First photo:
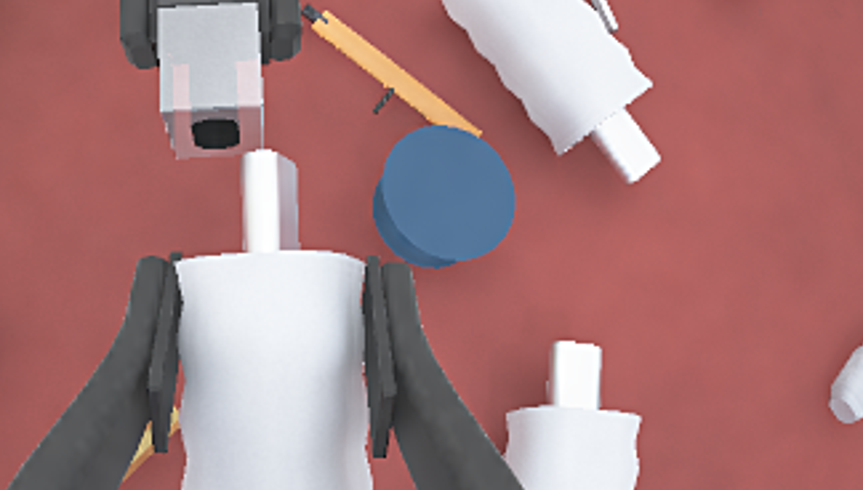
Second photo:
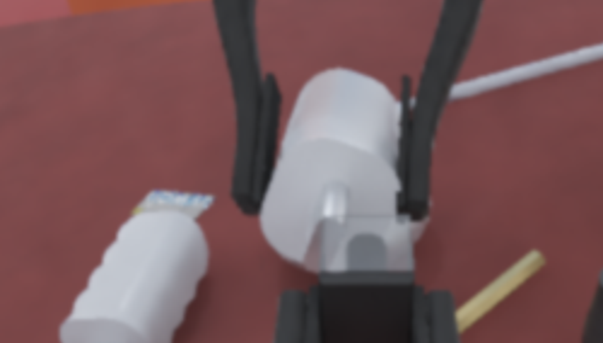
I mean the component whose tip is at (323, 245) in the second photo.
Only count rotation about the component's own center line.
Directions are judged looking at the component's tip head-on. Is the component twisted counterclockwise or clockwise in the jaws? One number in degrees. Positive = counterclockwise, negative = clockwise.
-21
